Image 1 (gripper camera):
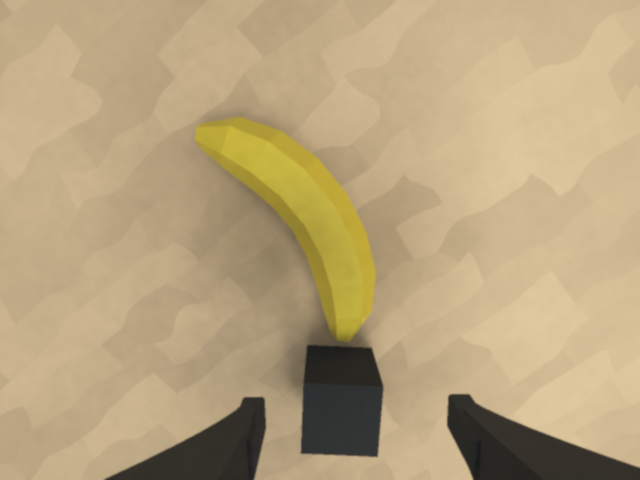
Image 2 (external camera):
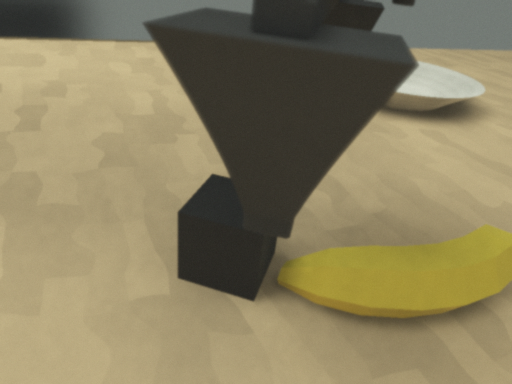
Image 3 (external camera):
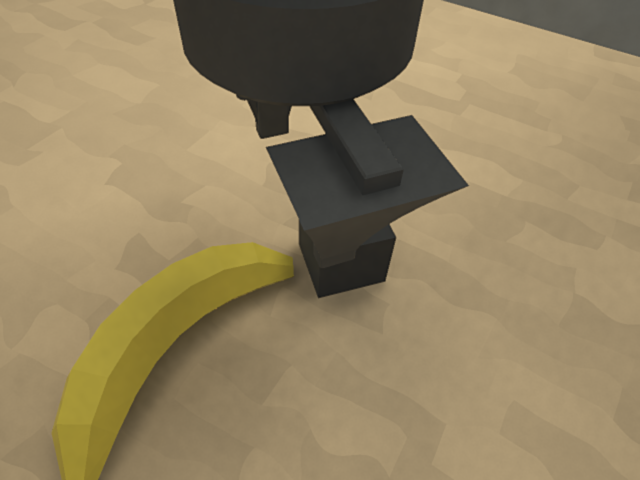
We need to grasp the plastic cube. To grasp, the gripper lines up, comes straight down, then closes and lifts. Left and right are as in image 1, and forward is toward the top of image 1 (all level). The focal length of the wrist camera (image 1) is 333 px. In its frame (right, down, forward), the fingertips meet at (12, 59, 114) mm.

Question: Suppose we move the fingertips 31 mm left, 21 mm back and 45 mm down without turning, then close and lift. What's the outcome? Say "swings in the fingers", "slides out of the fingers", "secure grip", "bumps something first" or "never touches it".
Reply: bumps something first
